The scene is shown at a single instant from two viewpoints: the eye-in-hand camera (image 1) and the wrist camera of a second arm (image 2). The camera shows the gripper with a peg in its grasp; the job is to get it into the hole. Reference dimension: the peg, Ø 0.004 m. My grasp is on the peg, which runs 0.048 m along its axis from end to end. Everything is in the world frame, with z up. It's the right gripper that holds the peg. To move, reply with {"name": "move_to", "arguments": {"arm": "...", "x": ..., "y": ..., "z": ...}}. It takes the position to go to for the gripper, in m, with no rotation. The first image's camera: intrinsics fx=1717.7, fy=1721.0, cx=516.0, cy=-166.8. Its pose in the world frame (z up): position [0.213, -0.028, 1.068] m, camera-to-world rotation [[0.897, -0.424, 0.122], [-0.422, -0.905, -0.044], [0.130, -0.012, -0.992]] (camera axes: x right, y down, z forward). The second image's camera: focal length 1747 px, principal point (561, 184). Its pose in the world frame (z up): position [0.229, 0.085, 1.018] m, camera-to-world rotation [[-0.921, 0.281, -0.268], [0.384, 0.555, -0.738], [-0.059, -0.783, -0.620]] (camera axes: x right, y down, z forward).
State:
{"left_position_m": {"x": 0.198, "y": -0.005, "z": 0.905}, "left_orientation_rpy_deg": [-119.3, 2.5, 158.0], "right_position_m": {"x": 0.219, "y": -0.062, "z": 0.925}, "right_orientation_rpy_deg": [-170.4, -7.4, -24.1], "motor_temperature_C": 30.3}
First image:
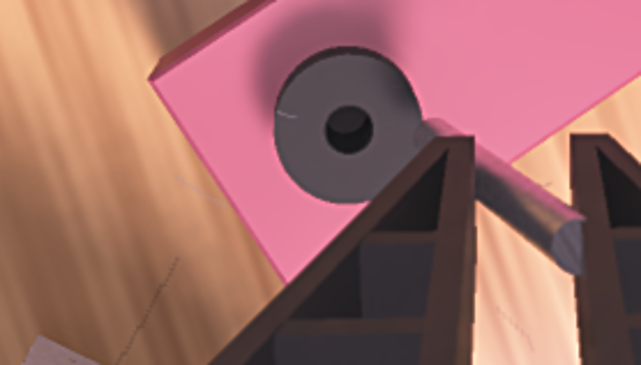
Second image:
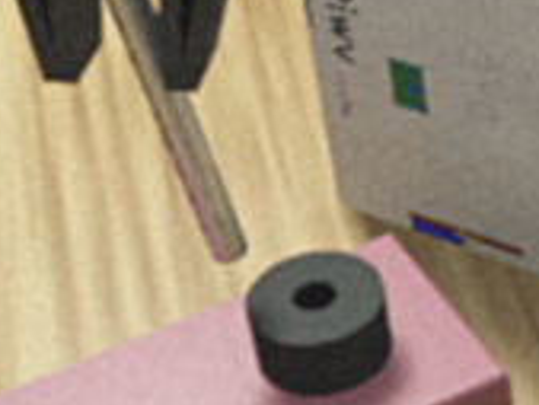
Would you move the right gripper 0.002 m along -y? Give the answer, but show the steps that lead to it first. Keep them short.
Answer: Now at {"x": 0.219, "y": -0.062, "z": 0.925}
Move by {"x": 0.000, "y": -0.002, "z": 0.000}
x: 0.219 + 0.000 = 0.219
y: -0.062 - 0.002 = -0.064
z: 0.925 + 0.000 = 0.925
=> {"name": "move_to", "arguments": {"arm": "right", "x": 0.219, "y": -0.064, "z": 0.925}}

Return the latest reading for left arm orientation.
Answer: [-119.3, 2.5, 158.0]
